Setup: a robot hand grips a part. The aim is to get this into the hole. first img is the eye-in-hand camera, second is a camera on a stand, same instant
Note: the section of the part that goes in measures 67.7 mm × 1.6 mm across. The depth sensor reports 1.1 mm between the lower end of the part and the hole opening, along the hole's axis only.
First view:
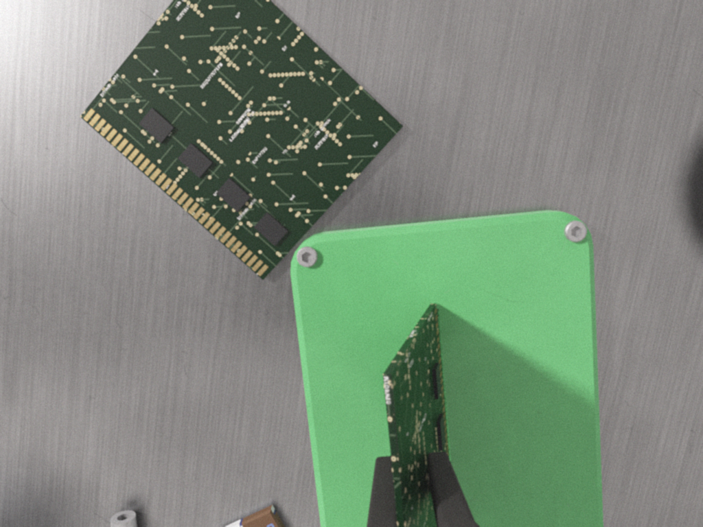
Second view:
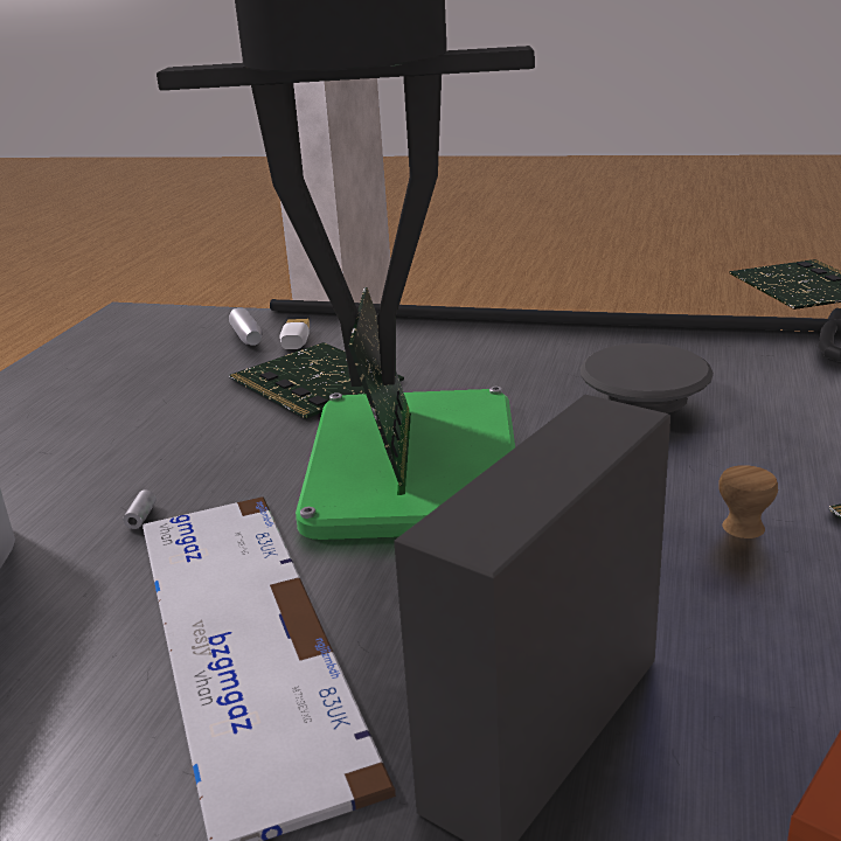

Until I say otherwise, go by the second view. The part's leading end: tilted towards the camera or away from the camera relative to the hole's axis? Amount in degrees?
towards, 2 degrees
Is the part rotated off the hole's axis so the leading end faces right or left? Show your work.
Leading end at [405, 445]
50 mm back along its center line: [365, 333]
If it were straight, that would be at [396, 329]
The difference has a component of 31.3 px left
At about 2.61 px/mm, that's 31.3 / 2.61 = 12.0 mm
Its rear end leans asin(12.0 / 50) = 14° that way, so its leading end points right
Final answer: right
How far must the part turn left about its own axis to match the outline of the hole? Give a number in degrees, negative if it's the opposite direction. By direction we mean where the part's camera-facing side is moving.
0
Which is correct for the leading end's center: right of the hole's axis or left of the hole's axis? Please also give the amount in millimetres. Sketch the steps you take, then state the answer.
Leading end at [405, 445], hole at [404, 450]
Gap along the axis ≈ 1.1 mm
Pushed straight in, it lands at [405, 447]
Its miss has a component of 0.9 px right
Scale that way ≈ 2.48 px/mm
Offset = 0.9 / 2.48 = 0.4 mm
Final answer: right, 0.4 mm
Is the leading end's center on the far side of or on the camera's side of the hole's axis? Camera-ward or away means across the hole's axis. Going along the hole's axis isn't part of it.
far side
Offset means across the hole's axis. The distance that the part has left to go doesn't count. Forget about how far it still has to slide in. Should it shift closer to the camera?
Yes
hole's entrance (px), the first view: [442, 426]
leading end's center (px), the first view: [443, 419]
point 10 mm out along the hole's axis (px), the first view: [447, 442]
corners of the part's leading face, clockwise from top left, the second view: [406, 412], [409, 411], [403, 483], [399, 484]
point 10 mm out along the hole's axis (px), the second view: [402, 428]
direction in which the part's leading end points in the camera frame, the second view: [0.30, 0.87, 0.40]
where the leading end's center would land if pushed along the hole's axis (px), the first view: [442, 417]
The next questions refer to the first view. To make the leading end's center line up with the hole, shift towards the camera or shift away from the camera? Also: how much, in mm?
away, 2.5 mm
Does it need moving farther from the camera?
Yes.
